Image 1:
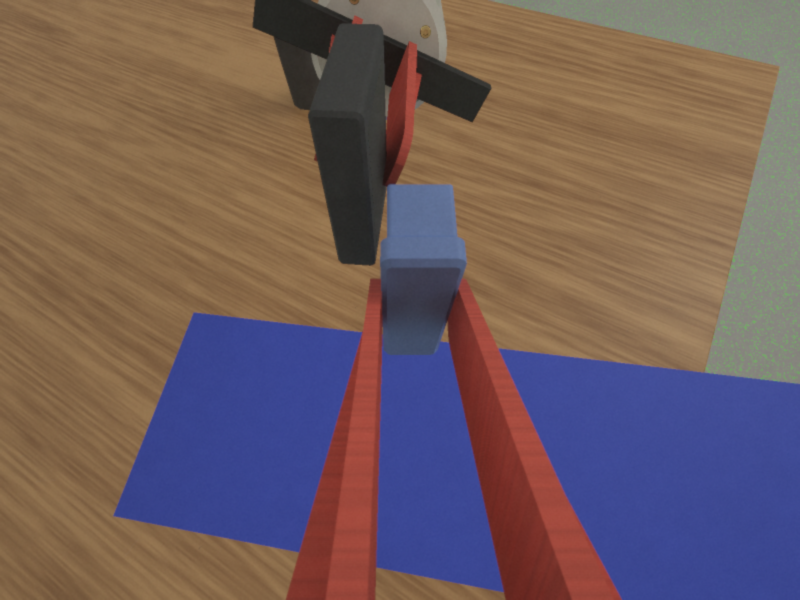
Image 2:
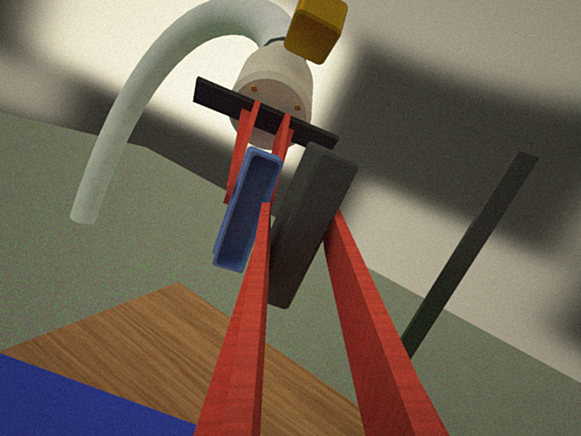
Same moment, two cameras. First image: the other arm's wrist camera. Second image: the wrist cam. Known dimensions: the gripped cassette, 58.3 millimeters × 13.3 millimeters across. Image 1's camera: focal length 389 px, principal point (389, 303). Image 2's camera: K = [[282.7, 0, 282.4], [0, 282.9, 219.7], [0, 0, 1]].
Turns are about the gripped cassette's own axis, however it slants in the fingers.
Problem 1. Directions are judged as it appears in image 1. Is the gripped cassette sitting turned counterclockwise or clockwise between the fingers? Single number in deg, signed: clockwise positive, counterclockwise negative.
-22
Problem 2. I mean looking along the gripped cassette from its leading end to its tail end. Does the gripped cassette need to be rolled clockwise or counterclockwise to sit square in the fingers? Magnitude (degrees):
22 degrees clockwise
